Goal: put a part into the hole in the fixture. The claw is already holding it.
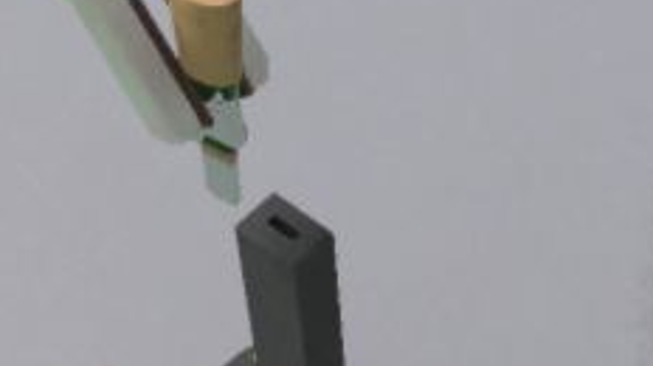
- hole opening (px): (283, 227)
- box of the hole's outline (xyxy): [265, 214, 301, 241]
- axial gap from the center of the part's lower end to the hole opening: 14.2 mm
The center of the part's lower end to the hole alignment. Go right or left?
right
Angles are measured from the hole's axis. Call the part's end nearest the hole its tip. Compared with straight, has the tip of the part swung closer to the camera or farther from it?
farther
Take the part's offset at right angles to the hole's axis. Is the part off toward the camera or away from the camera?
toward the camera
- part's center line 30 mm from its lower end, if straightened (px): (194, 13)
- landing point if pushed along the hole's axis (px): (236, 270)
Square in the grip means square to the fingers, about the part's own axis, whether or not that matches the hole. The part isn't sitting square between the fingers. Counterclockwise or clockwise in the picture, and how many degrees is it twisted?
Counterclockwise, 13°
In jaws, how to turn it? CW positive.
+13°
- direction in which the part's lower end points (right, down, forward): [0.04, 0.63, 0.78]
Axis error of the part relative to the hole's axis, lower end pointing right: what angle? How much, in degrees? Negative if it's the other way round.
-2
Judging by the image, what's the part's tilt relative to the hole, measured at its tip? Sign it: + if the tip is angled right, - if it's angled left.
-2°
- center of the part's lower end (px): (224, 198)
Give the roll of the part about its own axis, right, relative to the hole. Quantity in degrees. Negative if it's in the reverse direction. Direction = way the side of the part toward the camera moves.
12
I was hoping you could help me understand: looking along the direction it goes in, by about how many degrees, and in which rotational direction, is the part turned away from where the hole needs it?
12° counterclockwise
